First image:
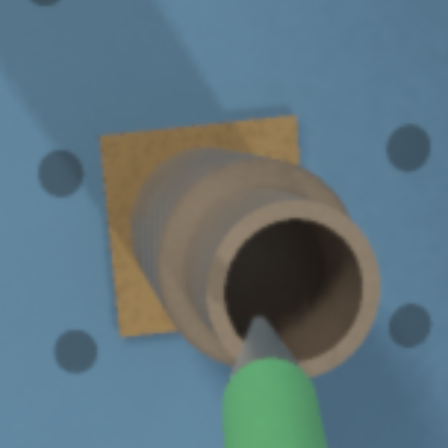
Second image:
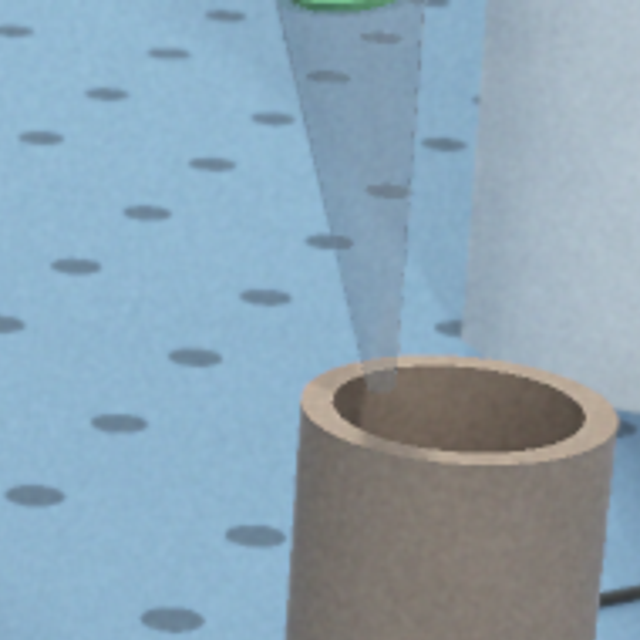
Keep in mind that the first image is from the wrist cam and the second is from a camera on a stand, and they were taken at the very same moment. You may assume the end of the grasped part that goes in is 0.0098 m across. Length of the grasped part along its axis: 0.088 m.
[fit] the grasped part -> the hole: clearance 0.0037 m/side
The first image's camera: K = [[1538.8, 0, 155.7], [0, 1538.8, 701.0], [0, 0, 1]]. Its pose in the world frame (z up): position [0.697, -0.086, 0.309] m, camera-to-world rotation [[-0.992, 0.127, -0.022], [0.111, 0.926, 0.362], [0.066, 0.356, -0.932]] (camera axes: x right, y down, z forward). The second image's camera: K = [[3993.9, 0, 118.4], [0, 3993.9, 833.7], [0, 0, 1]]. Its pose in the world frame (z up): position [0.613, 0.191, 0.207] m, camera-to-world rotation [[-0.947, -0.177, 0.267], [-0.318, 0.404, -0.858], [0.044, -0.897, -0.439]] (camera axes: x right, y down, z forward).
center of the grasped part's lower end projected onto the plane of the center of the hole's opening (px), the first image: (257, 322)
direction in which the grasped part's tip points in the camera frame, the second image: [0.11, 0.84, 0.54]

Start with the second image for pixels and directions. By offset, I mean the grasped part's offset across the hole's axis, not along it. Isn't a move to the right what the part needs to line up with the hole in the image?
Yes

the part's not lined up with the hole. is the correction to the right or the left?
to the right
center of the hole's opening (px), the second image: (458, 408)

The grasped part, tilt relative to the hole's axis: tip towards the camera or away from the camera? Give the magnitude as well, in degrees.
7.3° away

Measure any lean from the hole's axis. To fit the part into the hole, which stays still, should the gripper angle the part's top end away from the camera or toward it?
Angle the top end 7.3 degrees away from the camera.

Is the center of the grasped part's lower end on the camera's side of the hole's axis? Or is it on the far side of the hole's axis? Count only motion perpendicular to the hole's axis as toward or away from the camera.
camera's side
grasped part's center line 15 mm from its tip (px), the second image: (365, 181)
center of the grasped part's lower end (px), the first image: (259, 323)
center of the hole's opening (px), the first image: (293, 291)

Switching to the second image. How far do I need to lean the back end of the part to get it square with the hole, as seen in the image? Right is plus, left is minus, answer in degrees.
7.9°
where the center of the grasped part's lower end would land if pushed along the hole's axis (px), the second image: (379, 412)
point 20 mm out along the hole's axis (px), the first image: (320, 311)
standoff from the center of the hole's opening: 2 mm
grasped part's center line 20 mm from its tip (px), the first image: (266, 376)
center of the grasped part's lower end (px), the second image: (381, 386)
